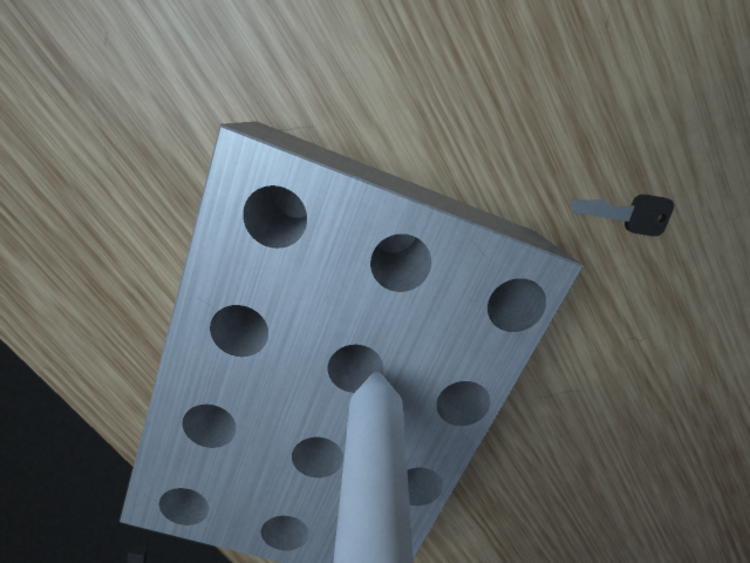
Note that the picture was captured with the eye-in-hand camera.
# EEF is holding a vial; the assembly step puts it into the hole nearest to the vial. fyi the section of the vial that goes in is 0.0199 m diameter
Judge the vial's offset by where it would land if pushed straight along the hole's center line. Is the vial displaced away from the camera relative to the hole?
Yes
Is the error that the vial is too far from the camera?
Yes
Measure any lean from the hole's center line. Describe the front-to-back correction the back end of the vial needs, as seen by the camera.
Leaning toward the camera
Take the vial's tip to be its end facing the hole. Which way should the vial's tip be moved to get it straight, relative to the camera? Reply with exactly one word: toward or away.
away
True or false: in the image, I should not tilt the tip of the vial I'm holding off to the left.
False
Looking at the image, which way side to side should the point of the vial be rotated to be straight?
Left
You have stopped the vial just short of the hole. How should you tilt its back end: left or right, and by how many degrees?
Right, 1.9°
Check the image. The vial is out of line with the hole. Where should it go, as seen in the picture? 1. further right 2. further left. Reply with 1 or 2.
2
